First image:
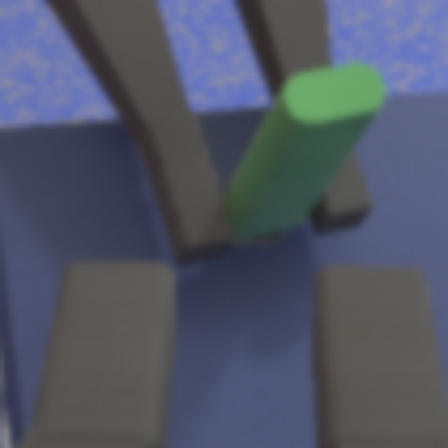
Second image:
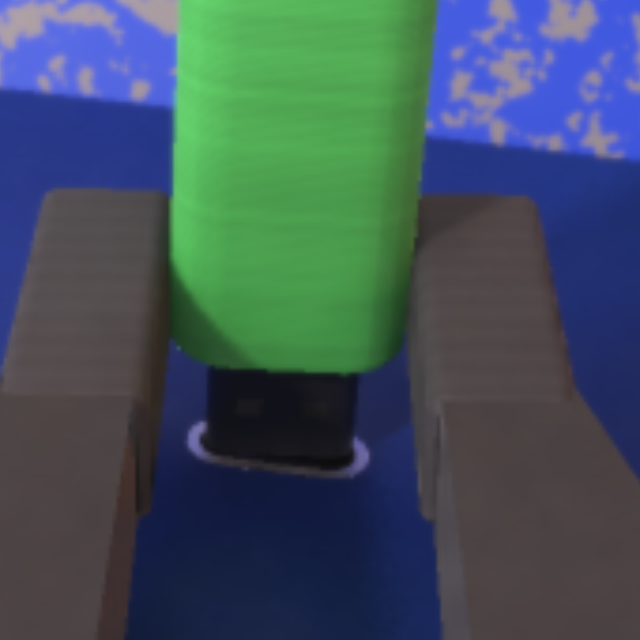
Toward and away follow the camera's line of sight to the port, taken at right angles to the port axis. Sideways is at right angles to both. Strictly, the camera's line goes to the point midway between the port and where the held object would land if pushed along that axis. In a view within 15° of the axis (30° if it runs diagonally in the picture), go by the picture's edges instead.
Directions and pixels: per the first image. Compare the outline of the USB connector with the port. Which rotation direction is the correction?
Clockwise
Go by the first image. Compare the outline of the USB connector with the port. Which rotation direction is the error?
Counterclockwise
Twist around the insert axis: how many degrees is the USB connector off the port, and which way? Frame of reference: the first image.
8°, counterclockwise
